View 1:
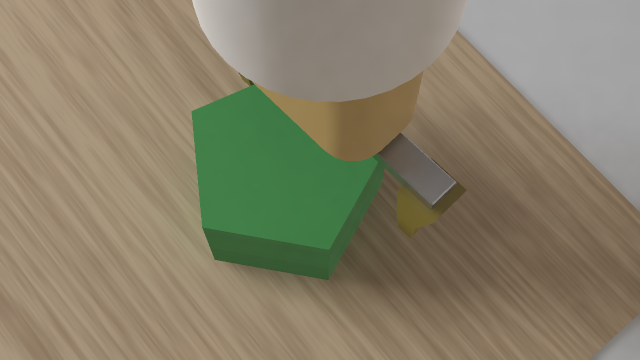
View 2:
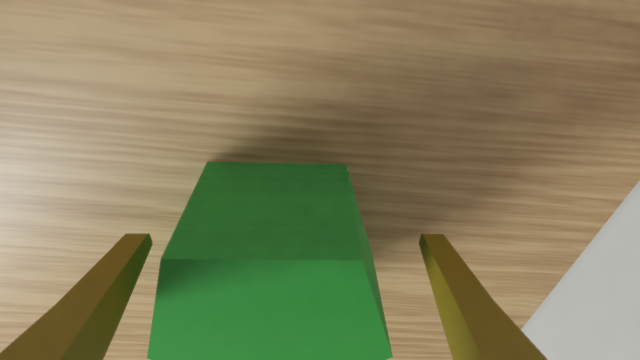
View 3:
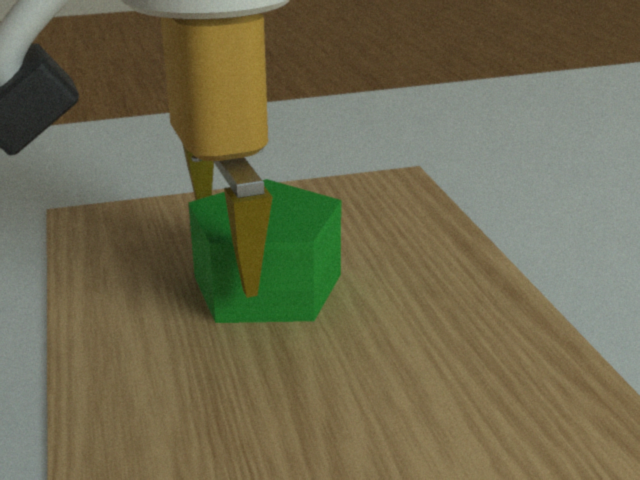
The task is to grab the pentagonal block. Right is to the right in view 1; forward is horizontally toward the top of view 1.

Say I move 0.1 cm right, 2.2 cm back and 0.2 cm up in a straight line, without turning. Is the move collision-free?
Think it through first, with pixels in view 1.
Path of the gripper's tip: [327, 153] to [330, 203]
Height above the table: 2.2 cm to 2.4 cm
After 0.9 cm, a finger hits the pentagonal block at [244, 90].
Answer: No.
